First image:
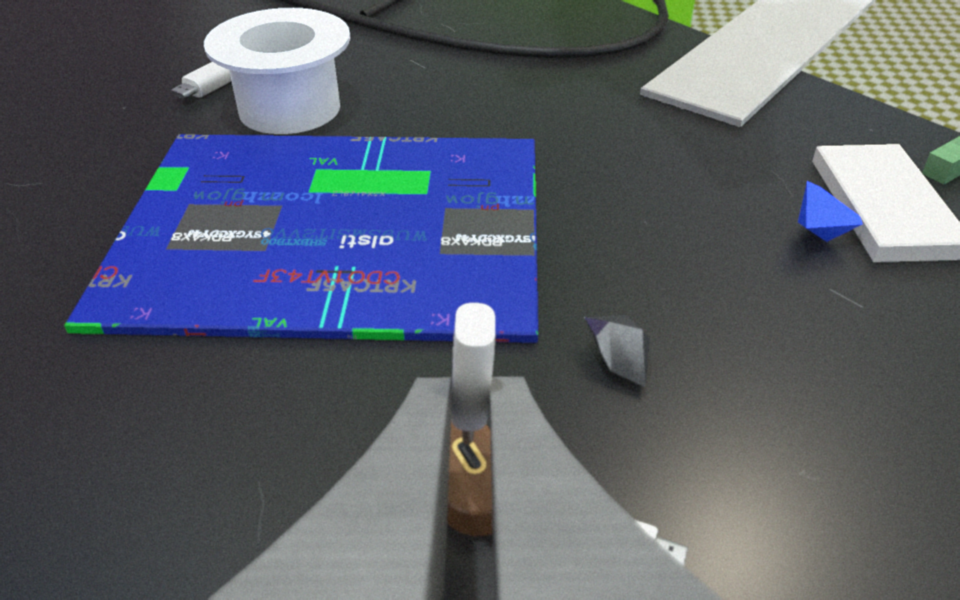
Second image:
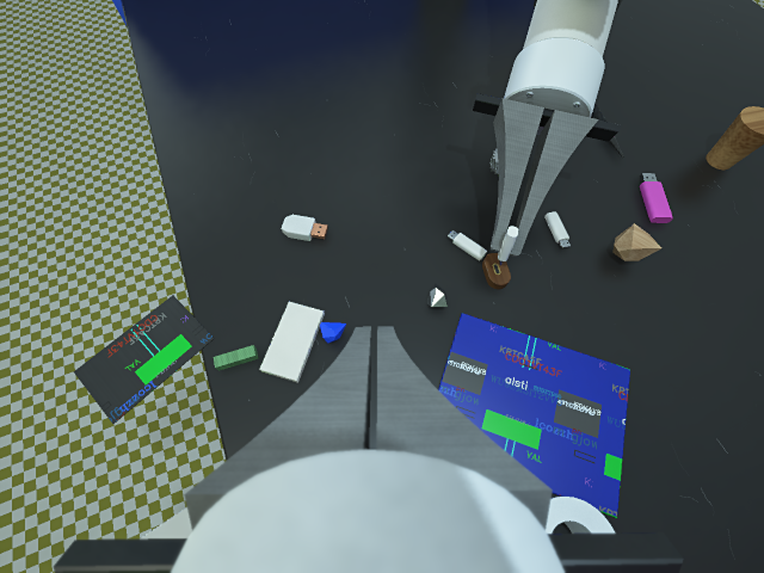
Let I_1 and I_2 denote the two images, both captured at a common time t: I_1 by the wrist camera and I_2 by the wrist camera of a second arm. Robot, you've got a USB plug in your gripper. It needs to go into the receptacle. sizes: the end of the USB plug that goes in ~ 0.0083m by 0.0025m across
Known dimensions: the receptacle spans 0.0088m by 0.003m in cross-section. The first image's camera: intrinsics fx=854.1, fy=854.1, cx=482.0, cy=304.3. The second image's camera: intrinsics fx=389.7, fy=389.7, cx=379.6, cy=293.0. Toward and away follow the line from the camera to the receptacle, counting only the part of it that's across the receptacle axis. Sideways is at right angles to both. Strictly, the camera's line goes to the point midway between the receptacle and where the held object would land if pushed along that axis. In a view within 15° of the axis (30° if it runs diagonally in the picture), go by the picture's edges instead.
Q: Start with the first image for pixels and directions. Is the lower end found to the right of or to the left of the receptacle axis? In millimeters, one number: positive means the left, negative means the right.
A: 0.2
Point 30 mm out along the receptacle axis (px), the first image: (466, 361)
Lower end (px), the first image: (467, 429)
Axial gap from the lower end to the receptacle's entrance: 10.3 mm
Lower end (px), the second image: (500, 261)
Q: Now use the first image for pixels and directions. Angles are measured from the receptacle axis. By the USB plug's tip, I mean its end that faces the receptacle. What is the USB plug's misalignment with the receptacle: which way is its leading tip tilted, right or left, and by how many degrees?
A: Left, 3 degrees
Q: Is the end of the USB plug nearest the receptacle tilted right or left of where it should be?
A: left
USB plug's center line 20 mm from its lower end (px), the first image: (471, 373)
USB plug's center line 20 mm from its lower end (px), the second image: (507, 245)
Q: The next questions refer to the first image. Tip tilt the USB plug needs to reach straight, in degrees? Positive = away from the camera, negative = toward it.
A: -7°
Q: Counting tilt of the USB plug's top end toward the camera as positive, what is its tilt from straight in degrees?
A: 7°
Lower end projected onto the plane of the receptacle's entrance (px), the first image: (468, 458)
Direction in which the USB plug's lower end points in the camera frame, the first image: [-0.05, 0.66, 0.75]
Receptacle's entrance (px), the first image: (469, 455)
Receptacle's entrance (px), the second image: (496, 269)
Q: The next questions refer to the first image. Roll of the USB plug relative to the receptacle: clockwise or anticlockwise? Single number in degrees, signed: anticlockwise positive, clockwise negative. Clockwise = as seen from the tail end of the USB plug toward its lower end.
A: -27
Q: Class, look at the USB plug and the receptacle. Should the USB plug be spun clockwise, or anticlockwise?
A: anticlockwise
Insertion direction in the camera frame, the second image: [-0.01, 0.43, 0.90]
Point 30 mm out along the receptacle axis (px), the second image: (507, 249)
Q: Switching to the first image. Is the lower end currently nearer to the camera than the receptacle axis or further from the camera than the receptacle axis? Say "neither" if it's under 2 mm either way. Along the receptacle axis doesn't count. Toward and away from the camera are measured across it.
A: neither
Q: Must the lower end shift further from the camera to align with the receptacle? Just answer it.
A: Yes
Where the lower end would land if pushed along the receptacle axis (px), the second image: (497, 268)
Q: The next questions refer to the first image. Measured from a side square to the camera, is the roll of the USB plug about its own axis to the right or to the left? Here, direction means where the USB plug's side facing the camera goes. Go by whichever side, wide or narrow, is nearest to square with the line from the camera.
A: Right
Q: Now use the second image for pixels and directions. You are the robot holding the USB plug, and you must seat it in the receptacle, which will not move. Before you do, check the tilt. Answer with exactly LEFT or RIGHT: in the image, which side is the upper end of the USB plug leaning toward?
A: LEFT
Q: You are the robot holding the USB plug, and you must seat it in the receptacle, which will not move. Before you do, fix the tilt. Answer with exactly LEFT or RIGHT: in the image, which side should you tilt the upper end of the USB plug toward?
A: RIGHT
